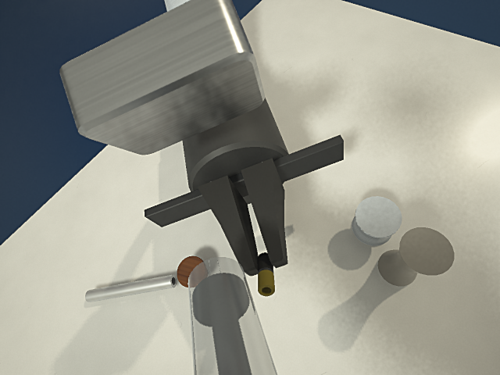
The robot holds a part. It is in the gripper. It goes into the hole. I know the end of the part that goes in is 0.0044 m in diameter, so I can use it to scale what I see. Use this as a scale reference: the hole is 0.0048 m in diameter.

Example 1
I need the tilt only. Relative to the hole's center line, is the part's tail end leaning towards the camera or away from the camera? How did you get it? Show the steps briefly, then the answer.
If it were straight, the part would be seen about 43° from end-on
It's seen about 41° from end-on
Its tail end leans 43 - 41 = 2° towards the camera, so its tip points away from the camera
=> towards
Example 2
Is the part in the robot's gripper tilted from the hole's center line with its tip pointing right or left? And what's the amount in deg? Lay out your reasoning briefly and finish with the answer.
Tip at (213, 260)
30 mm back along its center line: (224, 319)
If it were straight, that would be at (200, 323)
The difference has a component of 23.8 px right
At about 3.01 px/mm, that's 23.8 / 3.01 = 7.9 mm
Its tail end leans asin(7.9 / 30) = 15° that way, so its tip points left
=> left, 15°
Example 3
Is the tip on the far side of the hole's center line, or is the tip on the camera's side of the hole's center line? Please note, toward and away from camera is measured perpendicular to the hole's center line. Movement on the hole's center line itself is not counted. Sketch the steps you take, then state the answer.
Tip at (213, 260), hole at (266, 290)
Gap along the axis ≈ 3.0 mm
Pushed straight in, it lands at (214, 255)
Its miss has a component of 31.6 px towards the camera
Scale that way ≈ 1.64 px/mm
Offset = 31.6 / 1.64 = 19.3 mm
=> camera's side
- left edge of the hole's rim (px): (261, 290)
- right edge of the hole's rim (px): (271, 291)
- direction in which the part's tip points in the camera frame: [-0.25, -0.42, 0.87]
